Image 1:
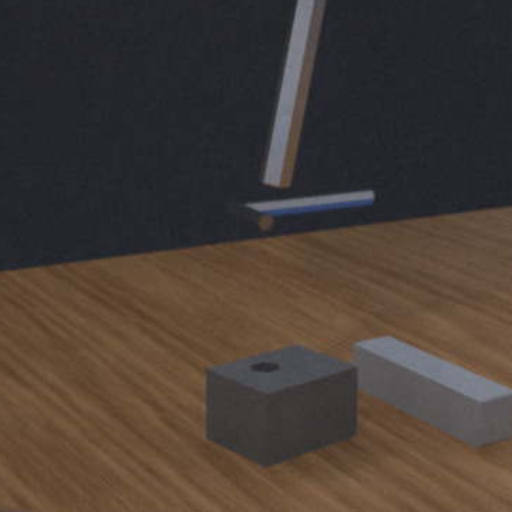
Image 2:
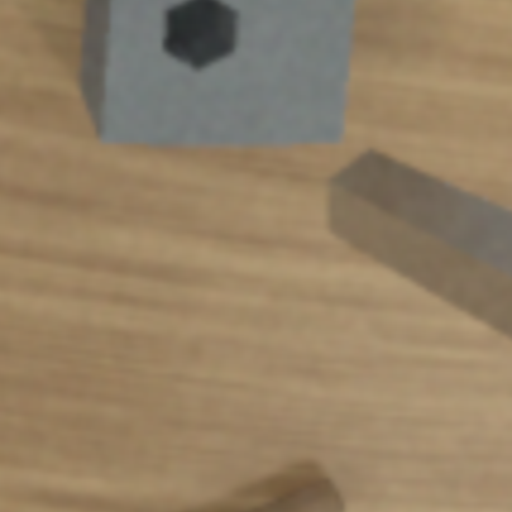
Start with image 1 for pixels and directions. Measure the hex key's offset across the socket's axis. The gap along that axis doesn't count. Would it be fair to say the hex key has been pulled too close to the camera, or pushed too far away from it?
pulled

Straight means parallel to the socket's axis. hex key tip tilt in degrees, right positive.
-10

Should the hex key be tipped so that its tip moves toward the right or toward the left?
Its tip should move toward the right.

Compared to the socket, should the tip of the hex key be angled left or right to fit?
Right.

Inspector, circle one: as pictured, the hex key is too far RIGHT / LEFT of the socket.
Right

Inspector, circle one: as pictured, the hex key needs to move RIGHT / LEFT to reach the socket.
Left
